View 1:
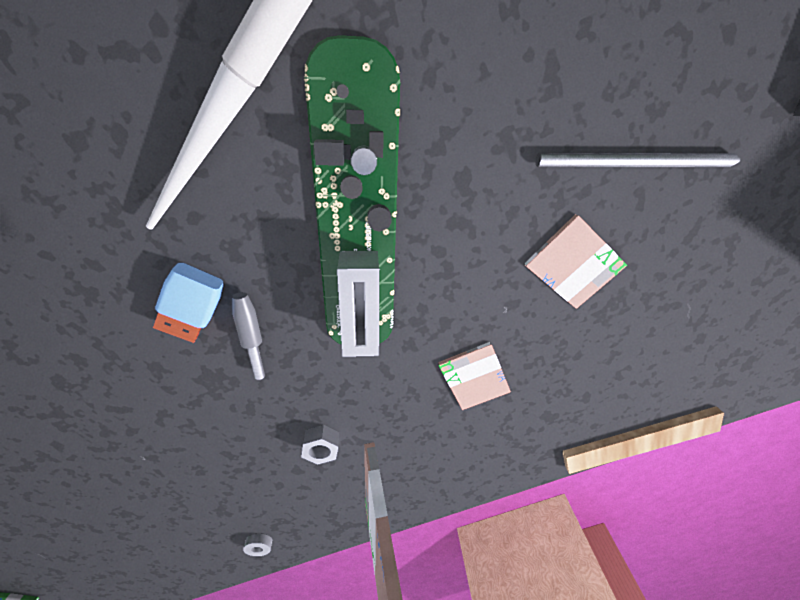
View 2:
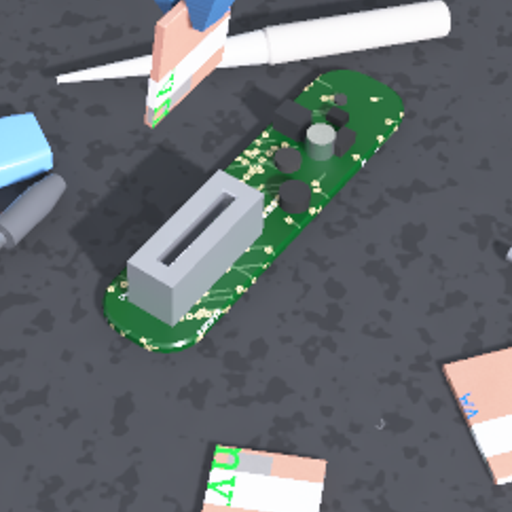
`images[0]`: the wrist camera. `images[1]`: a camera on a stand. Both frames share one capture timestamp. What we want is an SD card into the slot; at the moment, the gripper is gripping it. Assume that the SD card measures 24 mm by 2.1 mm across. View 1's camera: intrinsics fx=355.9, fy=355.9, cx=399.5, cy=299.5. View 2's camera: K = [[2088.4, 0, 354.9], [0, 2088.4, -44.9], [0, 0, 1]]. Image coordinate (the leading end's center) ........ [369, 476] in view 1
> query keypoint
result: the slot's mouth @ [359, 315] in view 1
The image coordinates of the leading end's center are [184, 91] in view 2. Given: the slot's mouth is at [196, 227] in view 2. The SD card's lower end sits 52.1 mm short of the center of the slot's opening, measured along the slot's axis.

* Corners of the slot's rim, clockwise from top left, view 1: [353, 282], [364, 282], [365, 345], [355, 346]
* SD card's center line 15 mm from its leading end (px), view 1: [381, 551]
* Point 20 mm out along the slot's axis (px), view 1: [358, 354]
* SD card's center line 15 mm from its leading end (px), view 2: [190, 45]
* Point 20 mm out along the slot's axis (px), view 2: [196, 167]
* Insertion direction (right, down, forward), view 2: [-0.05, 0.75, 0.66]
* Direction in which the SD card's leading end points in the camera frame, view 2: [-0.15, 0.67, 0.72]
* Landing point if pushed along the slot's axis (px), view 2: [184, 254]
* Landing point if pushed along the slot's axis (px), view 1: [367, 334]
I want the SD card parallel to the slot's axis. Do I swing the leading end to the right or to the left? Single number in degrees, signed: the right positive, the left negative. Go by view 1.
8
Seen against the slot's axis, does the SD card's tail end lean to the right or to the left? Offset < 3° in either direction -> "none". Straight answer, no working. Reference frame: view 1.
Right
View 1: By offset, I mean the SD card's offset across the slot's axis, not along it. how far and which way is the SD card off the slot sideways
3 mm right
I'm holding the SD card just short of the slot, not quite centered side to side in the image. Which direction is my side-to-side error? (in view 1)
Rightward.
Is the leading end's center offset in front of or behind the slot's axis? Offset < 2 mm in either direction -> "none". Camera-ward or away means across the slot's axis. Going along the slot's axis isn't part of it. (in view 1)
Behind
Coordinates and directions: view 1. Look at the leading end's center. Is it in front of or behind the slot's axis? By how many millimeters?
8 mm behind
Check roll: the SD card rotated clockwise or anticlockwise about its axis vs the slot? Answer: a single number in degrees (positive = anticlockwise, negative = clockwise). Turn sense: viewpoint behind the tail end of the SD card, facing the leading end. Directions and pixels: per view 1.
0
